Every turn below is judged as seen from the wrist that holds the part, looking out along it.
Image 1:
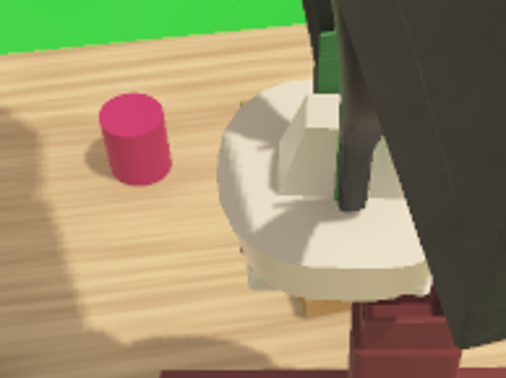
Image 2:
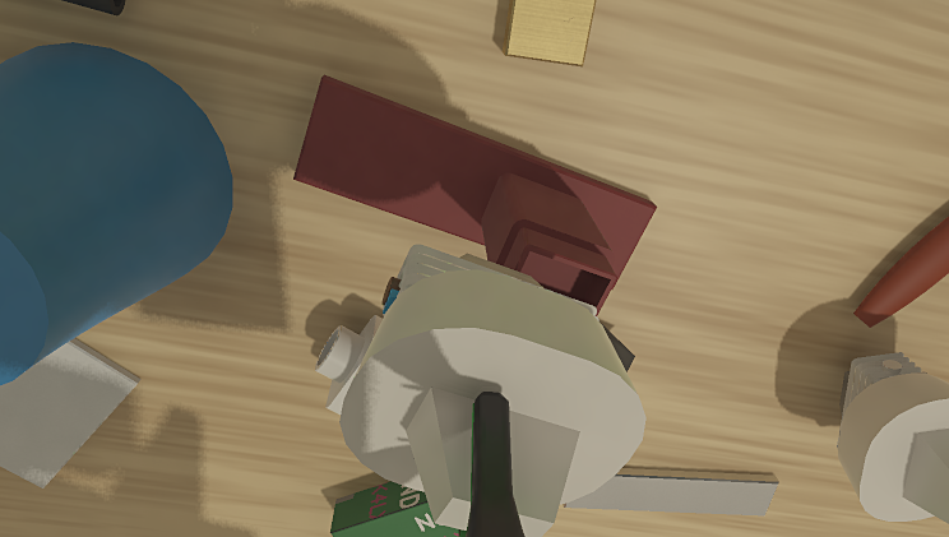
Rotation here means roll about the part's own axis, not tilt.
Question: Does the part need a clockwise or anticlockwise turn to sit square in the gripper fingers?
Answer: anticlockwise
